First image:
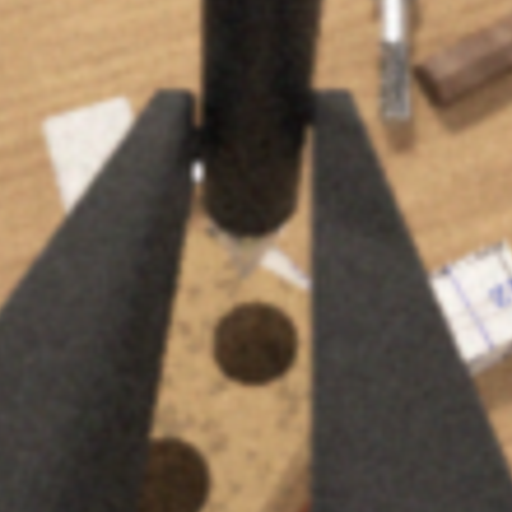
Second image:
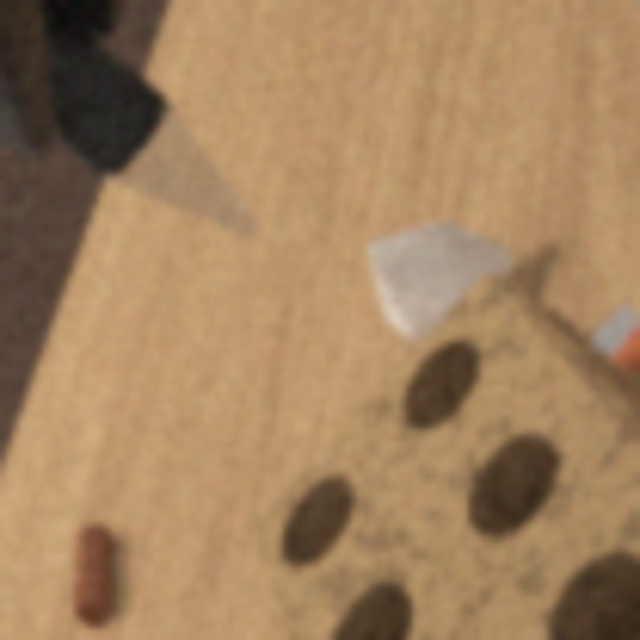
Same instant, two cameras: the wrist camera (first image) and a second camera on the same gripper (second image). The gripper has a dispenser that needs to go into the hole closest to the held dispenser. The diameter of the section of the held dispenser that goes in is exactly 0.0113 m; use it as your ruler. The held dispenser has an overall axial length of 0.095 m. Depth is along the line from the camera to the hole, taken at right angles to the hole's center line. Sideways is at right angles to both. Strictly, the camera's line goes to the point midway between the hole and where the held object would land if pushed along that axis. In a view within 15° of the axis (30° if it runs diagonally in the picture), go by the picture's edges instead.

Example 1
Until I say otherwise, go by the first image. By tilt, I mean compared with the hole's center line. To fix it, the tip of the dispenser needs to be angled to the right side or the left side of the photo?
It needs to be angled to the right side.

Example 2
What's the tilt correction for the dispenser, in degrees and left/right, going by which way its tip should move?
5° right

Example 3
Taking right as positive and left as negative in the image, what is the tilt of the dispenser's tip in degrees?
-5°

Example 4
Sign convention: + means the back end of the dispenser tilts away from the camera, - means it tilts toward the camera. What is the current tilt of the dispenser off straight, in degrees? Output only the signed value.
+5

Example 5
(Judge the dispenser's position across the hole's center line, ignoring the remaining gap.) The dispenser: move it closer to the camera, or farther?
Farther

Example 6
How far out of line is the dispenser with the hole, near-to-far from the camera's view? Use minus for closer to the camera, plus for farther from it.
-3.1 mm

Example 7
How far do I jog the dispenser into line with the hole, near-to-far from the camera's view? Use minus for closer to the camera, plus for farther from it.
+3.1 mm
